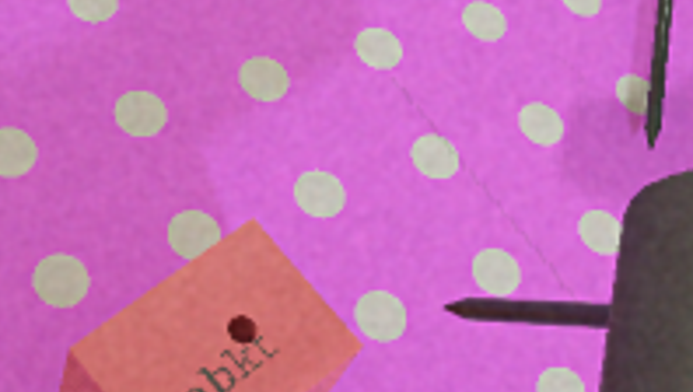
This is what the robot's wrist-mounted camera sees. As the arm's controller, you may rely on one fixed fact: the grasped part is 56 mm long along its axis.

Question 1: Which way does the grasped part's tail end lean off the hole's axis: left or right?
Right
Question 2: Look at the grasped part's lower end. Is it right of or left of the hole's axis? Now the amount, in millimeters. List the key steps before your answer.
Tip at (443, 307), hole at (242, 329)
Gap along the axis ≈ 6.6 mm
Pushed straight in, it lands at (422, 332)
Its miss has a component of 179.8 px right
Scale that way ≈ 9.6 px/mm
Offset = 179.8 / 9.6 = 18.7 mm
So: Right, 18.7 mm
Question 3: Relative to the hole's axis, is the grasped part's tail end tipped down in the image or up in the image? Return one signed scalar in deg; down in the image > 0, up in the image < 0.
16
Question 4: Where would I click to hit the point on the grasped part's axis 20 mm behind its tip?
(599, 315)
